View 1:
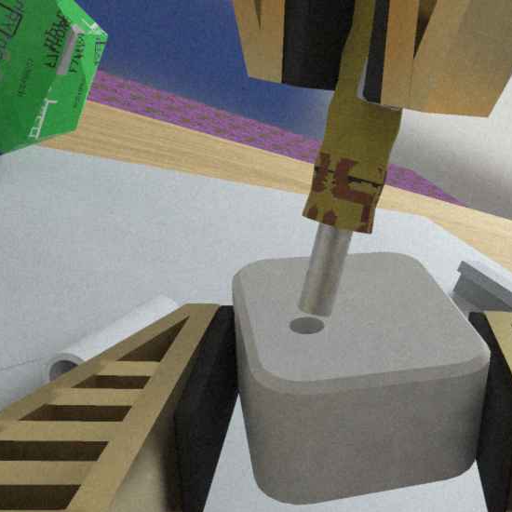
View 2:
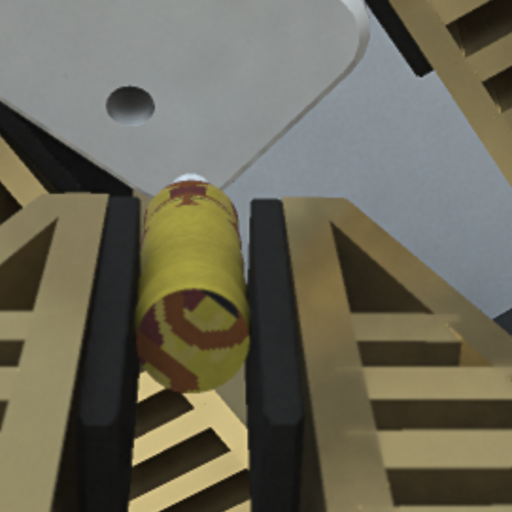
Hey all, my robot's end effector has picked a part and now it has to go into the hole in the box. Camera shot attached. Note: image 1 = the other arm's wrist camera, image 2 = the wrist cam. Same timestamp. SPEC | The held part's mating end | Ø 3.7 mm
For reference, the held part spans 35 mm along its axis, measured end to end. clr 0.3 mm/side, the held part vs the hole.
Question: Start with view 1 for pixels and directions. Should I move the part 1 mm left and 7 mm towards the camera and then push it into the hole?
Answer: No. That move goes the wrong way. Tilt the part's tail end 13° left and 16° towards the camera, pivoting on its leading end. Shift the part 1 mm left and 7 mm away from the camera. Then guide it straight in.
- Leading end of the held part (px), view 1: [314, 311]
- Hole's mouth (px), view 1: [306, 325]
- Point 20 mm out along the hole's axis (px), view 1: [307, 165]
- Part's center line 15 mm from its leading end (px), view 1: [349, 176]
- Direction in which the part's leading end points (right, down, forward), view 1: [-0.27, 0.96, 0.13]
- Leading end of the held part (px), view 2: [190, 193]
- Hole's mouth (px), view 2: [130, 106]
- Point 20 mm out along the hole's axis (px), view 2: [119, 246]
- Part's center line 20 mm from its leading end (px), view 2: [191, 265]
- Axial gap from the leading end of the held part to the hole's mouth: 6 mm
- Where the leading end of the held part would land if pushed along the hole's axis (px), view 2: [191, 155]
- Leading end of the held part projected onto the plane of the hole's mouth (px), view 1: [313, 358]
